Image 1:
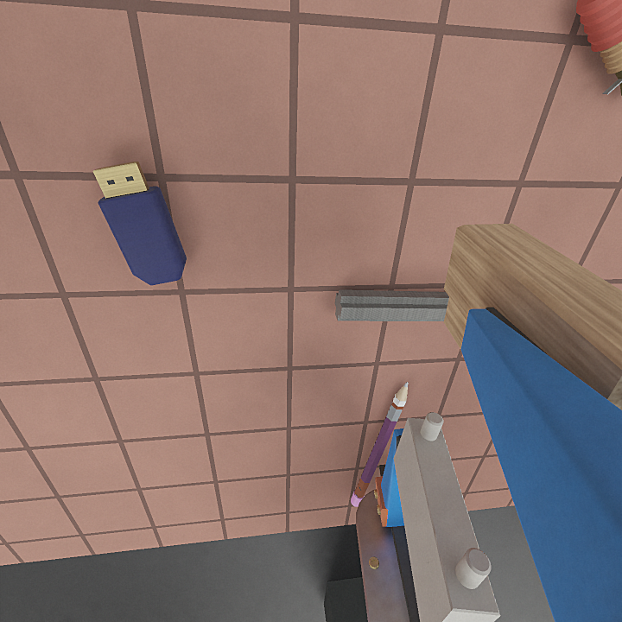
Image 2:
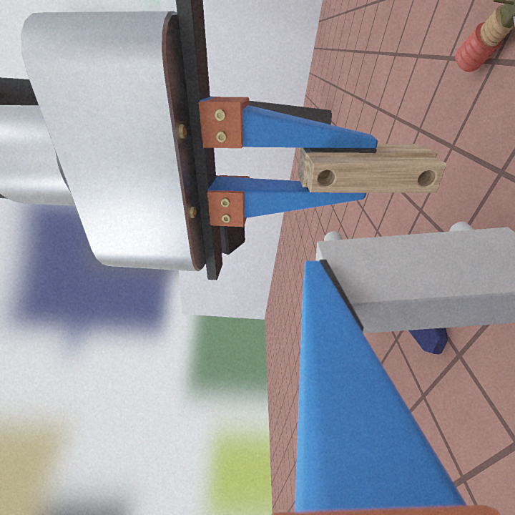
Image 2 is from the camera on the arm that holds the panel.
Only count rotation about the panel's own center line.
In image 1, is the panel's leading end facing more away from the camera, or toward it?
Toward

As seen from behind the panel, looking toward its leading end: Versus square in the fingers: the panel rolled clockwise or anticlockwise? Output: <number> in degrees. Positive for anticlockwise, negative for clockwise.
4

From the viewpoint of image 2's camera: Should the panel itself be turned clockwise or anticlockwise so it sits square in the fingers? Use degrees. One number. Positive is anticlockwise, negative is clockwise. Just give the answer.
-4

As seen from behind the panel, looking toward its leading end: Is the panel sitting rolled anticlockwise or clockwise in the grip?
Anticlockwise
